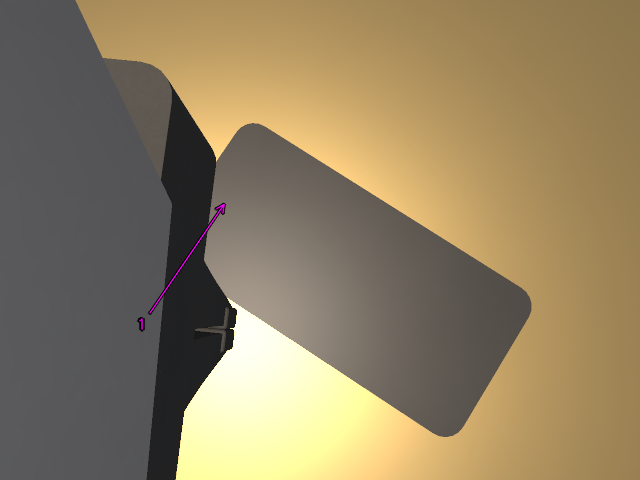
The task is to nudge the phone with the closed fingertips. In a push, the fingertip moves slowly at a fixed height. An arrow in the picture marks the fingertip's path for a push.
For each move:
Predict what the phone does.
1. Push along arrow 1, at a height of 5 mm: It slides, and turns clockwise by about 25° (seen from above).
